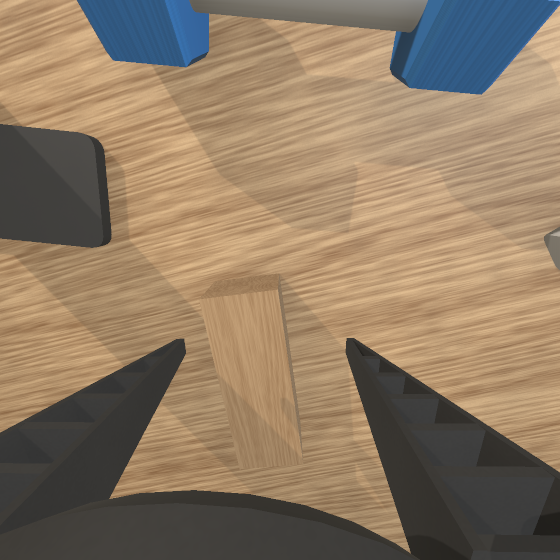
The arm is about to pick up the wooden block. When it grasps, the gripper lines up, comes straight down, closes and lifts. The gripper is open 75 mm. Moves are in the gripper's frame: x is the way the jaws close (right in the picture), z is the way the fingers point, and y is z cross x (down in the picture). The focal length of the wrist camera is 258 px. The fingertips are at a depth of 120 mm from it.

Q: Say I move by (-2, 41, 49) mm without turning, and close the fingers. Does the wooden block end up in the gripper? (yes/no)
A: yes
